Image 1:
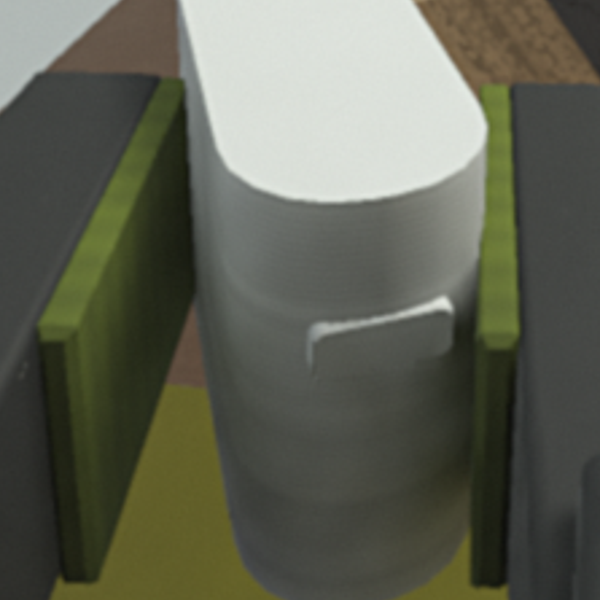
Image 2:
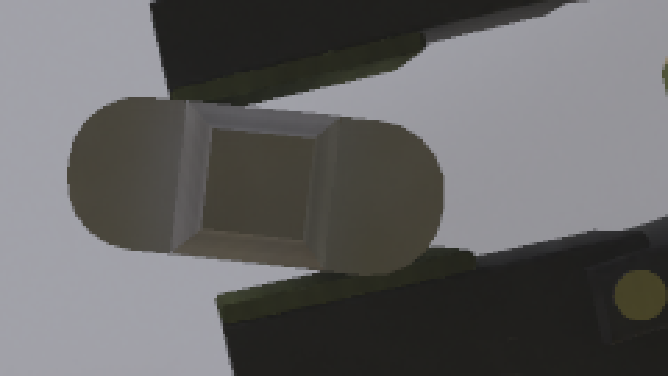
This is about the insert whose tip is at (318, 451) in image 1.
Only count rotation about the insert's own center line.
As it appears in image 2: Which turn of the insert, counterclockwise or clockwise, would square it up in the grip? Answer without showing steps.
Counterclockwise
